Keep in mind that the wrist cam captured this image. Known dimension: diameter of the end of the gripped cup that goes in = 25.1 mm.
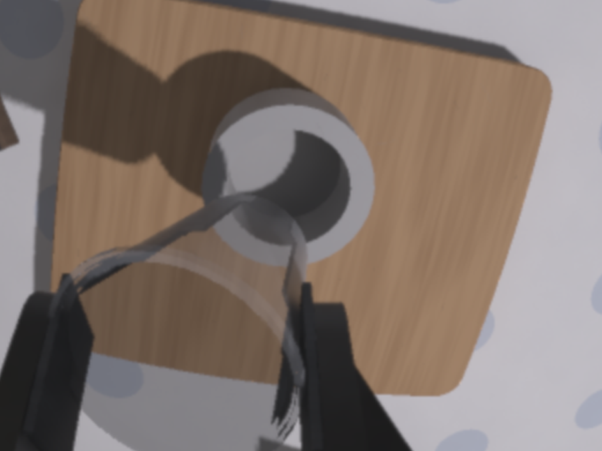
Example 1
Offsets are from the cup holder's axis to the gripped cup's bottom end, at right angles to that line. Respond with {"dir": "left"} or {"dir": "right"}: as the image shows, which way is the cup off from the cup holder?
{"dir": "left"}
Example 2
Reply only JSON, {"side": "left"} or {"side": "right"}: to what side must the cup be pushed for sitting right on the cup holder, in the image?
{"side": "right"}
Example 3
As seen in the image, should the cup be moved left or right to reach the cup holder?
Right
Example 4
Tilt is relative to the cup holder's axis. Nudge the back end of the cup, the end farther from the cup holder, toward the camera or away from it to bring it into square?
Away from it
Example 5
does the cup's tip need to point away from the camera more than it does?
no
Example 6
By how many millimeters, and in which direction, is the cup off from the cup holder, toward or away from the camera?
6 mm away from the camera
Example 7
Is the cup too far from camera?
Yes
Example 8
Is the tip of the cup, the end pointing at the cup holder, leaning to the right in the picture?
Yes
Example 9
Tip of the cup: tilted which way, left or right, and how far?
14.2° to the right
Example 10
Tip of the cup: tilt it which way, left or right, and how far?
14.2° to the left
